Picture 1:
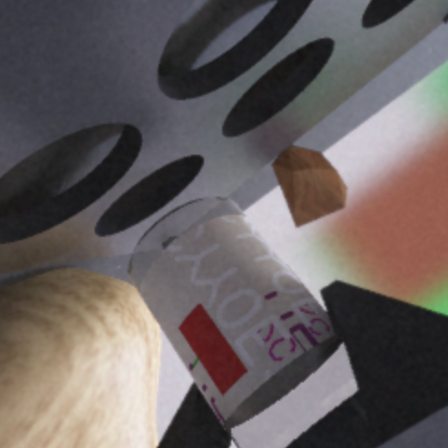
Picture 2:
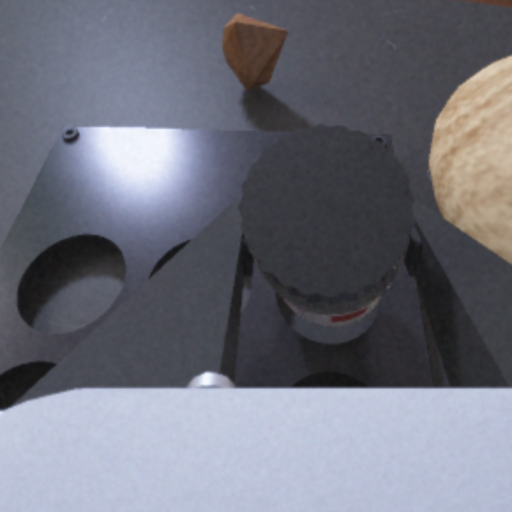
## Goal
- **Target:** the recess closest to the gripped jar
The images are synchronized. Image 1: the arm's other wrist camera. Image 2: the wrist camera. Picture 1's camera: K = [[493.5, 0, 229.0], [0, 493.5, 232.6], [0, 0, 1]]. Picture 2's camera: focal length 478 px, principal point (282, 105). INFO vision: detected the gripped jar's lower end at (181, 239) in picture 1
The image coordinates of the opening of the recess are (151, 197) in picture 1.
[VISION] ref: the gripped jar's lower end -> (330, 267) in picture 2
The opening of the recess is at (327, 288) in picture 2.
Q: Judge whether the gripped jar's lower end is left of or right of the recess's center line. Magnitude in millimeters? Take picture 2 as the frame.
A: 0.0 mm

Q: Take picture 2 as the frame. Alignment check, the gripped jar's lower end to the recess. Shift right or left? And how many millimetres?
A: 0.0 mm

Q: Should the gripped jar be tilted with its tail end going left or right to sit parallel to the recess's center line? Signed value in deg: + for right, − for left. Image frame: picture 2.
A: 2

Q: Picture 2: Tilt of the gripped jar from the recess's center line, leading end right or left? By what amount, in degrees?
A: Right, 2°

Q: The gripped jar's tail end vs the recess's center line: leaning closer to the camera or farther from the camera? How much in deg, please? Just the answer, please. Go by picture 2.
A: Closer, 19°

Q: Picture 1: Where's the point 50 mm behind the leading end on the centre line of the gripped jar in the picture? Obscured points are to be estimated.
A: (312, 417)

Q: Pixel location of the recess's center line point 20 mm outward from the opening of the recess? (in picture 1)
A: (199, 262)

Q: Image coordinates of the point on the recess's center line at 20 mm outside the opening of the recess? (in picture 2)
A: (332, 255)

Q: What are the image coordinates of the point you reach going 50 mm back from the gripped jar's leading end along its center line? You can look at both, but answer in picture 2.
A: (327, 223)

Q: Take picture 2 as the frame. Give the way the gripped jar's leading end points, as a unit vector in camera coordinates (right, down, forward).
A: [0.10, 0.47, 0.88]

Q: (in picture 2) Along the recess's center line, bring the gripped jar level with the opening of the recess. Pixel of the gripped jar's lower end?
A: (327, 288)

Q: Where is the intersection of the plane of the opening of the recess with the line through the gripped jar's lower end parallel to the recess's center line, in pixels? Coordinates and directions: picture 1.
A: (151, 197)
